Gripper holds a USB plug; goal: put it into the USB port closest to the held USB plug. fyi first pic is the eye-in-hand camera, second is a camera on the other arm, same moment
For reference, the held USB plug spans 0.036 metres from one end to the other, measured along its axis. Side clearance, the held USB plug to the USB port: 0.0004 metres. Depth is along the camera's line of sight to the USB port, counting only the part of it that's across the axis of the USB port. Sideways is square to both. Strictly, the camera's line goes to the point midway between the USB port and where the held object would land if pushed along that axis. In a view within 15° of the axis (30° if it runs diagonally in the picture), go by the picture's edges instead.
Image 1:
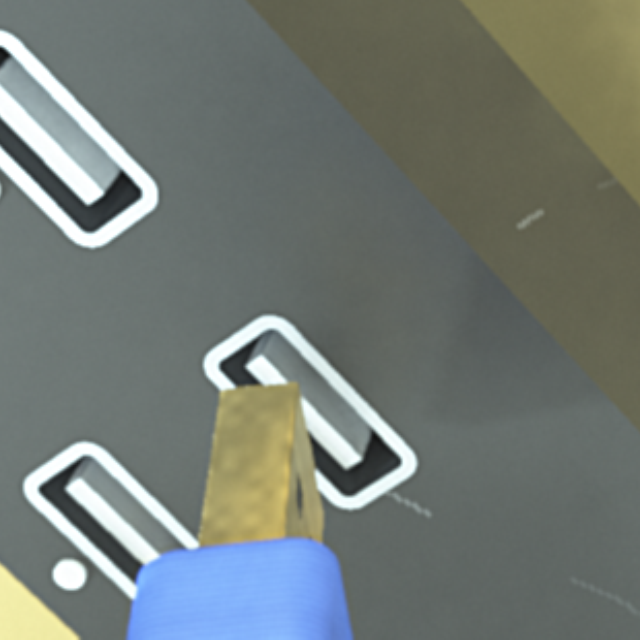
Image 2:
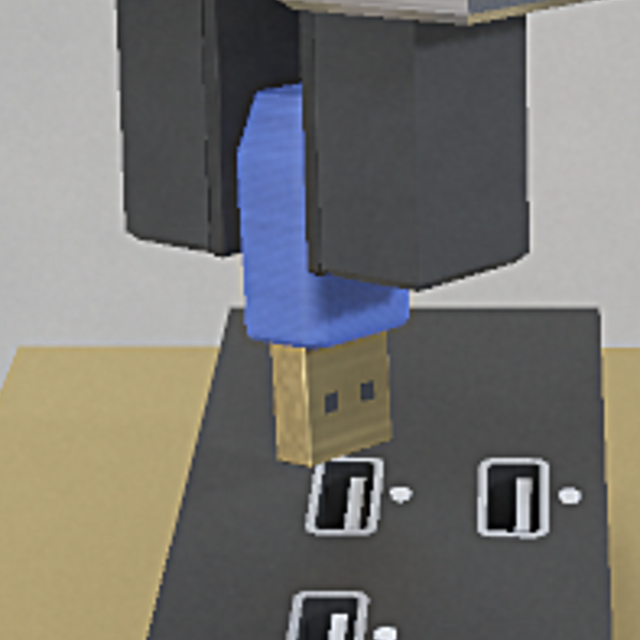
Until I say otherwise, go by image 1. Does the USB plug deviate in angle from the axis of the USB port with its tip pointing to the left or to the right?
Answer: Left
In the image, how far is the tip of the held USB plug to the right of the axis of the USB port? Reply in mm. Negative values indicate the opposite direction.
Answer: -1
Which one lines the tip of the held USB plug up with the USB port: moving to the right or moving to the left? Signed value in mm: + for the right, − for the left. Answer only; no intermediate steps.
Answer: 1
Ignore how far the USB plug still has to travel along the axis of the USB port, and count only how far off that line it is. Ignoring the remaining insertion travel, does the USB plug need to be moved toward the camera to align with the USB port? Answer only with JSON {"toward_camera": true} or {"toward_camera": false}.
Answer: {"toward_camera": false}
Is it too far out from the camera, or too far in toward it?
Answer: Too far in toward the camera, 1 mm.
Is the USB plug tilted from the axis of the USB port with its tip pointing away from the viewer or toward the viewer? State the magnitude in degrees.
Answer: 5.9° toward
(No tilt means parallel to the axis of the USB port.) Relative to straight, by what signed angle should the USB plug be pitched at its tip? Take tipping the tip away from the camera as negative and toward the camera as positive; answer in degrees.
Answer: -5.9°
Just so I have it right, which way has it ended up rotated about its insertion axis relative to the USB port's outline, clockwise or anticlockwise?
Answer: Clockwise
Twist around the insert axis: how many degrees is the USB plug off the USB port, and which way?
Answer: 36.8°, clockwise
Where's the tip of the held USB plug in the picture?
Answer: (273, 453)
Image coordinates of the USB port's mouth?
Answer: (311, 414)
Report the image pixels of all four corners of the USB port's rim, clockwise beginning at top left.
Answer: (213, 364), (273, 323), (407, 462), (347, 500)
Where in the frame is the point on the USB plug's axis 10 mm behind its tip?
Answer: (258, 596)
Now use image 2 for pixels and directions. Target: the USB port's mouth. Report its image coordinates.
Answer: (345, 495)
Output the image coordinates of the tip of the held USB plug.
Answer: (335, 451)
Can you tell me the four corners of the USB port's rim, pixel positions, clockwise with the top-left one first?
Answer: (324, 461), (376, 462), (367, 530), (313, 529)
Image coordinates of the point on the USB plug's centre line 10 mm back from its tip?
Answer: (330, 350)
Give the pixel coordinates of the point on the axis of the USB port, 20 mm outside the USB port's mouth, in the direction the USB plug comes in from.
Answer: (336, 315)
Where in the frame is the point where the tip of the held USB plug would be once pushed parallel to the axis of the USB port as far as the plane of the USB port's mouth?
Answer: (338, 503)
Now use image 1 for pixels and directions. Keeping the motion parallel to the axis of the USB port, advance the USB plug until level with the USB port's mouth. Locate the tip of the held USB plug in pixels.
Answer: (301, 391)
